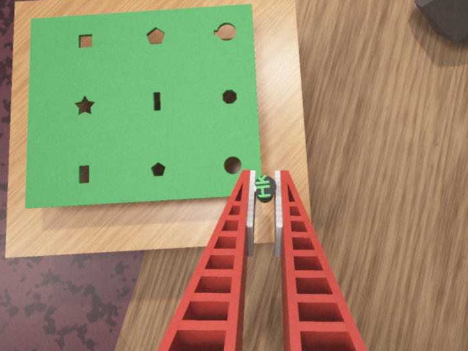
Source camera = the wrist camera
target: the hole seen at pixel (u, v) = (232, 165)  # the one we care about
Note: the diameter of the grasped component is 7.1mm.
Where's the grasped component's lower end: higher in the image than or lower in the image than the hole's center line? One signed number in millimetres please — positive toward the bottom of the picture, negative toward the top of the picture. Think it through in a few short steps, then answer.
Tip at (265, 195), hole at (232, 165)
Gap along the axis ≈ 2.7 mm
Pushed straight in, it lands at (265, 195)
Its miss has a component of 30.3 px toward the bottom of the picture
Scale that way ≈ 2.16 px/mm
Offset = 30.3 / 2.16 = 14.0 mm
Answer: 14.0

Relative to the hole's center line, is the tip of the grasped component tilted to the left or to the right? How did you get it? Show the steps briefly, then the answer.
Tip at (265, 195)
30 mm back along its center line: (265, 190)
If it were straight, that would be at (262, 190)
The difference has a component of 2.4 px to the right
At about 2.75 px/mm, that's 2.4 / 2.75 = 0.9 mm
Its tail end leans asin(0.9 / 30) = 2° that way, so its tip points to the left
Answer: left
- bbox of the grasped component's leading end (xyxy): [257, 187, 272, 203]
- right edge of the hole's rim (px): (241, 165)
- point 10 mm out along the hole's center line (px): (229, 161)
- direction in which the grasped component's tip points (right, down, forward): [-0.01, 0.12, 0.99]
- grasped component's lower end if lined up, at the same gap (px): (232, 164)
